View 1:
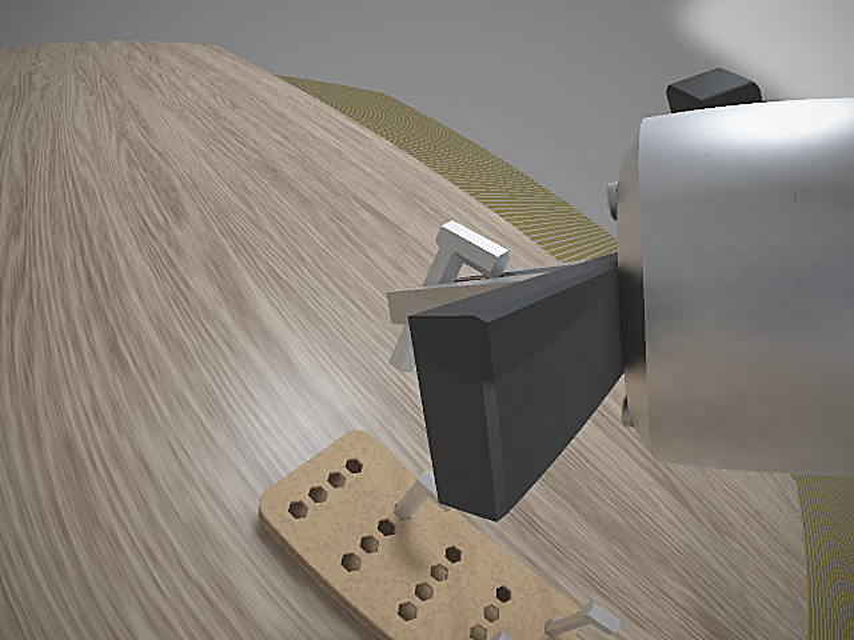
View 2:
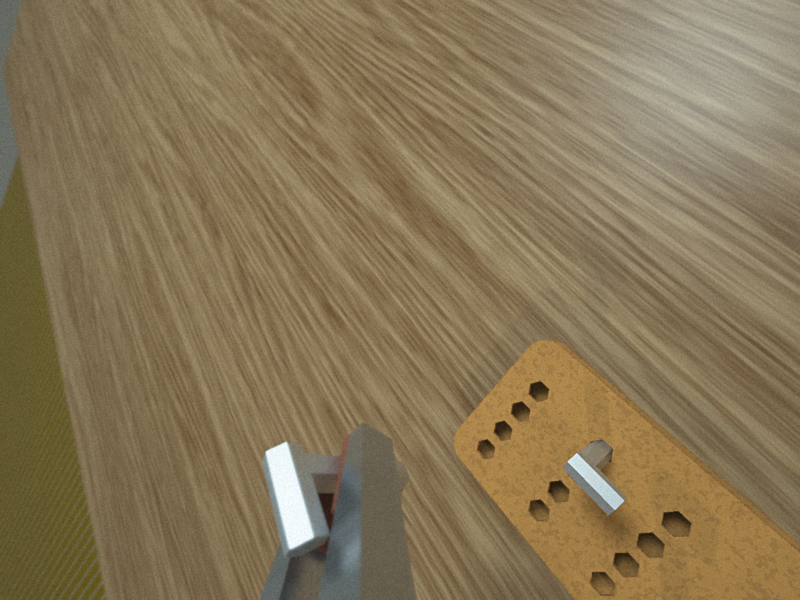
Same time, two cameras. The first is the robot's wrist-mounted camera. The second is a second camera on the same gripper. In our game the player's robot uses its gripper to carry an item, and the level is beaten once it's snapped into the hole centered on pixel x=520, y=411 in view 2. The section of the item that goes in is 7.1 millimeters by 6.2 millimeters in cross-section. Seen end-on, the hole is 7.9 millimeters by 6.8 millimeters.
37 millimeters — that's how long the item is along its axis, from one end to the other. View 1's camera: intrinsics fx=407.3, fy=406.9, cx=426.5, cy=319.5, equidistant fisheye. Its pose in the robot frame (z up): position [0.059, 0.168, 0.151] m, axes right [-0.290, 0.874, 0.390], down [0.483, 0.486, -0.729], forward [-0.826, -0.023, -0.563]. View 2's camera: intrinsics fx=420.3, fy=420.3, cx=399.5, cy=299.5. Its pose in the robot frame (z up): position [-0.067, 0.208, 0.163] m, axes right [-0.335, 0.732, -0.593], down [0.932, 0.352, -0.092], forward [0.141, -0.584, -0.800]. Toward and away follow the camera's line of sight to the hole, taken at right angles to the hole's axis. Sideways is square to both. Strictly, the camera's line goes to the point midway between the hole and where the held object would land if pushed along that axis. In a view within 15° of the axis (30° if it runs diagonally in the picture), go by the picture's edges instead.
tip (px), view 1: [400, 365]
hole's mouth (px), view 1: [336, 479]
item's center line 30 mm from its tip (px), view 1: [451, 255]
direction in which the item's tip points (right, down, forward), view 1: [-0.40, 0.85, 0.34]
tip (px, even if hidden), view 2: [397, 476]
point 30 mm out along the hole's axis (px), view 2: [484, 423]
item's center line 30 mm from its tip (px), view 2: [302, 473]
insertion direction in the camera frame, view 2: [0.59, 0.09, 0.80]
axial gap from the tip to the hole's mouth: 73.7 mm
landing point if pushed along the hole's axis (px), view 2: [517, 427]
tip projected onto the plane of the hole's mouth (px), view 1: [333, 492]
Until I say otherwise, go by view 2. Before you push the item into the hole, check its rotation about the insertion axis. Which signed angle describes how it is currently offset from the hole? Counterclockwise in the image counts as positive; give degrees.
-8°
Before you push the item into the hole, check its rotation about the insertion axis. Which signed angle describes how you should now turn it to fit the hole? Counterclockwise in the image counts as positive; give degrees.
+8°
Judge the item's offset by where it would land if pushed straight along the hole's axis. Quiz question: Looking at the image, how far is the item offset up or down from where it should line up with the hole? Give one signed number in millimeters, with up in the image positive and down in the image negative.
-4.8 mm
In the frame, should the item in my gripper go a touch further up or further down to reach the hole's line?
up
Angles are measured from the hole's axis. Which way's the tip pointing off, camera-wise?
Away from the camera.
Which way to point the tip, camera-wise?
Toward the camera.
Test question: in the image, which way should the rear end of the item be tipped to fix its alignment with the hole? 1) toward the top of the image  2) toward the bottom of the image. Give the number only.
2
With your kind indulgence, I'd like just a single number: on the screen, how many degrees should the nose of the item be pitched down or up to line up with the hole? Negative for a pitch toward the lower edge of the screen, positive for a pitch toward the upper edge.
+12°
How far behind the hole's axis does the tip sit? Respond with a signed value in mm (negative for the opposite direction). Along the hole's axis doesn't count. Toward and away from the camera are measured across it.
3.4
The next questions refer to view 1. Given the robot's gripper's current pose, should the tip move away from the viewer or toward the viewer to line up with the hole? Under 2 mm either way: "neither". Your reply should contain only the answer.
away
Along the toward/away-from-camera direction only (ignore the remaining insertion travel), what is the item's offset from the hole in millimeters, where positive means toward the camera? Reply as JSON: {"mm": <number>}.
{"mm": 5.8}
